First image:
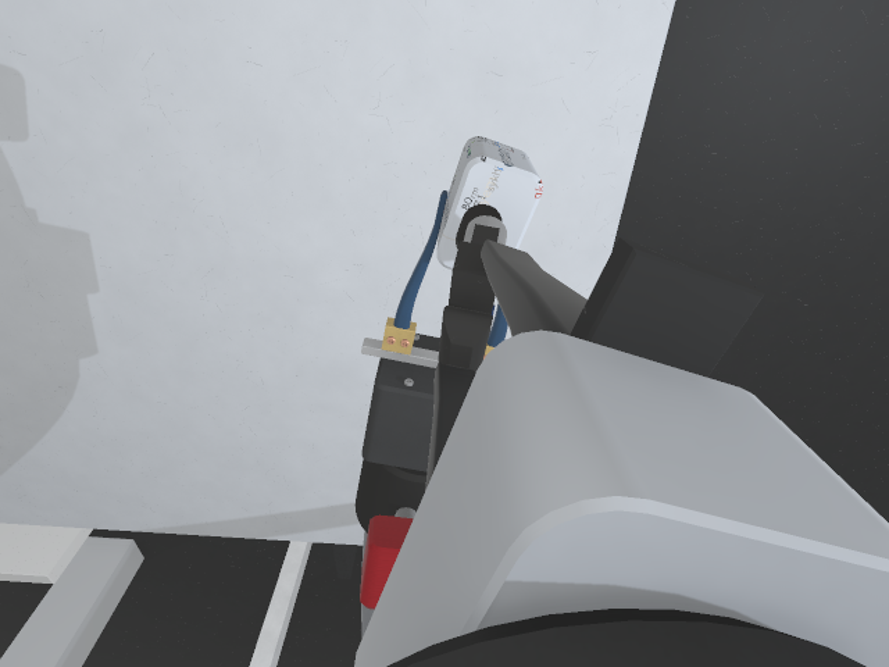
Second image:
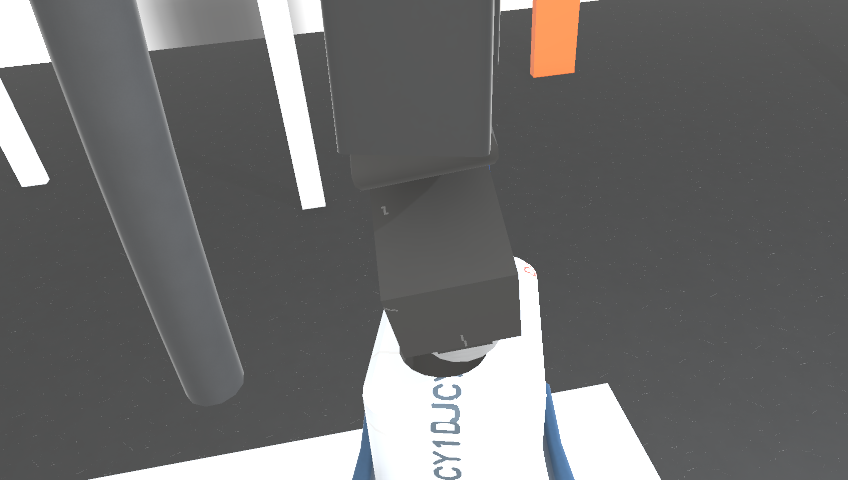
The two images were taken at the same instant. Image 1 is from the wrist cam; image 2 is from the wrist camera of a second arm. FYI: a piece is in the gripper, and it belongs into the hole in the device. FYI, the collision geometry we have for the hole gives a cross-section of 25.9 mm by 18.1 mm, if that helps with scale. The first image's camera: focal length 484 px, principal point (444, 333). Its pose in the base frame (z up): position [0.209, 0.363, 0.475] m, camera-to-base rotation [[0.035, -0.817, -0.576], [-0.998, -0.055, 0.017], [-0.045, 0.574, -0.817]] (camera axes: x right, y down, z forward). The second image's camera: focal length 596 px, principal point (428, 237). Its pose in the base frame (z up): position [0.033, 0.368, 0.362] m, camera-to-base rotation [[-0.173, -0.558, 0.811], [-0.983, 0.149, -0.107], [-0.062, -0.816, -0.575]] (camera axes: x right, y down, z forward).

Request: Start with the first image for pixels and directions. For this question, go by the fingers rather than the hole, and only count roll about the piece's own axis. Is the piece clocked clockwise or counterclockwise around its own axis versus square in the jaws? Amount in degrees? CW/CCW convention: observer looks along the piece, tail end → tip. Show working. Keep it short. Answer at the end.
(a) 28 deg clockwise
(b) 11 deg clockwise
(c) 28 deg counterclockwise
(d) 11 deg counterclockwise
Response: Across its tip, its midline runs from (467, 234) to (504, 241)
Square in the fingers, that would run from (467, 231) to (503, 244)
So it's rolled about 11° counterclockwise
=> d
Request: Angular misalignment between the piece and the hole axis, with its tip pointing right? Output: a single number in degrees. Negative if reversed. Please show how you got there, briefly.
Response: Tip at (485, 238)
50 mm back along its center line: (466, 326)
If it were straight, that would be at (492, 291)
The difference has a component of 30.5 px left
At about 2.8 px/mm, that's 30.5 / 2.8 = 10.9 mm
Its tail end leans asin(10.9 / 50) = 13° that way, so its tip points right
=> +13
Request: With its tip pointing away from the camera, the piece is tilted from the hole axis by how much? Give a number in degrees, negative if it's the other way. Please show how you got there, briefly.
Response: Tip at (485, 238)
50 mm back along its center line: (466, 326)
If it were straight, that would be at (492, 291)
The difference has a component of 36.1 px away from the camera
At about 2.43 px/mm, that's 36.1 / 2.43 = 14.9 mm
Its tail end leans asin(14.9 / 50) = 17° that way, so its tip points towards the camera
=> -17
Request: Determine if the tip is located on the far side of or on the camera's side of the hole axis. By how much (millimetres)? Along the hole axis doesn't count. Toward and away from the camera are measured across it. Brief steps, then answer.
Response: The first image: tip at (485, 238), hole at (478, 232)
The second image: tip at (458, 307), hole at (445, 332)
Let g be the gap along the axis, d the offset away from the first image's camera, and s the offset to the right in the first image
s ≈ 2.8 mm
In the first image it looks 2.7 mm out along the axis: 0.35 g + 0.94 d - 0.02 s = 2.7
In the second image it looks 4.8 mm out along the axis: 0.75 g - 0.62 d + 0.23 s = 4.8
Solving: g = 6.1 mm, d = 0.7 mm
=> far side, 0.7 mm
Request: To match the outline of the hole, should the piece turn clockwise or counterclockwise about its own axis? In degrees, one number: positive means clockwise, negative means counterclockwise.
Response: +12
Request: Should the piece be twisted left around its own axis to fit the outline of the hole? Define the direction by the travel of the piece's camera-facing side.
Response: no
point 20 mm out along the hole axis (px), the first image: (480, 250)
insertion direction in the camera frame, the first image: [0.02, -0.53, 0.84]
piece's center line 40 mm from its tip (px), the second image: (429, 175)
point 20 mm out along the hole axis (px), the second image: (441, 252)
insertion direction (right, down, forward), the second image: [0.05, 0.85, 0.53]
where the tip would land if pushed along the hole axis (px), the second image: (458, 330)
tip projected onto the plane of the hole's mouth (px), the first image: (485, 233)
